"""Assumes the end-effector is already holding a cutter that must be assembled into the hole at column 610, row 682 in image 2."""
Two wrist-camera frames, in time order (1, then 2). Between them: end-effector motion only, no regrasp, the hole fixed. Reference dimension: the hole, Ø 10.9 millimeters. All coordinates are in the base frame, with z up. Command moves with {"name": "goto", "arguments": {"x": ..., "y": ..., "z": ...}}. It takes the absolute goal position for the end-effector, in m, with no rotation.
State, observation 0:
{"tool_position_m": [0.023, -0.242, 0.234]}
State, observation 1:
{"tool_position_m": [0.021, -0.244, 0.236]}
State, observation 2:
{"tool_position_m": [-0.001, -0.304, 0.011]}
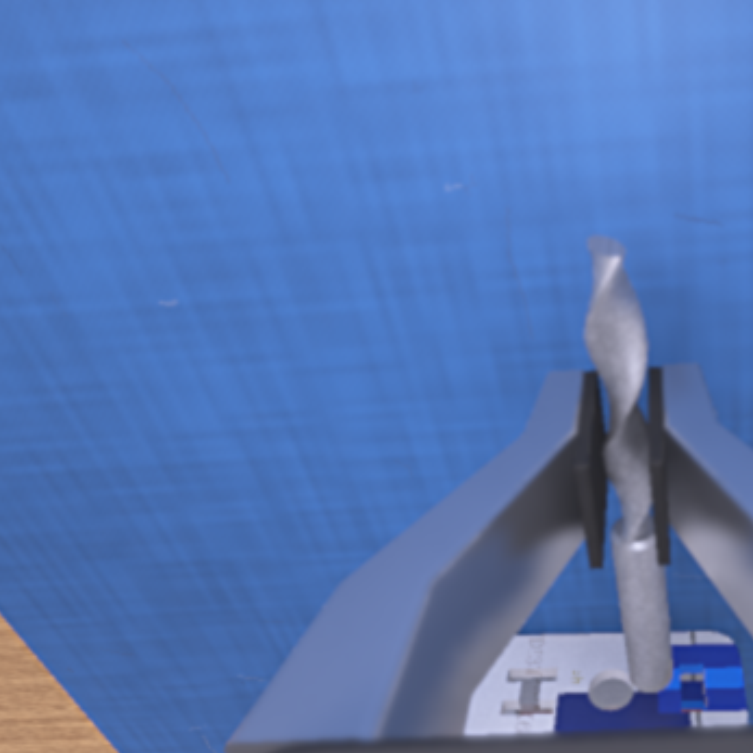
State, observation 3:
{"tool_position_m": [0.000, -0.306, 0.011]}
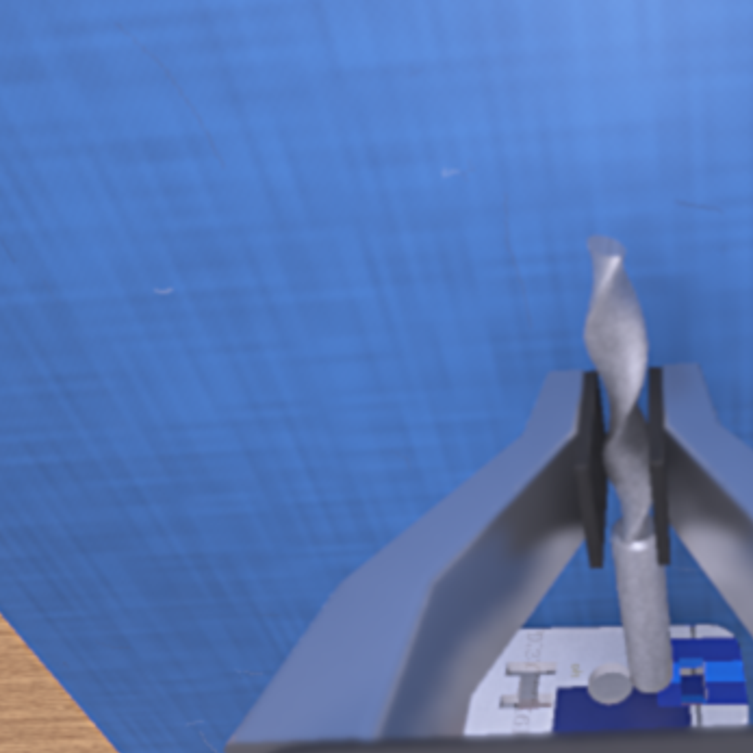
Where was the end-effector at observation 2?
[-0.001, -0.304, 0.011]
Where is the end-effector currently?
[0.000, -0.306, 0.011]
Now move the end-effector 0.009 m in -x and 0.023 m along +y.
{"name": "goto", "arguments": {"x": -0.009, "y": -0.283, "z": 0.011}}
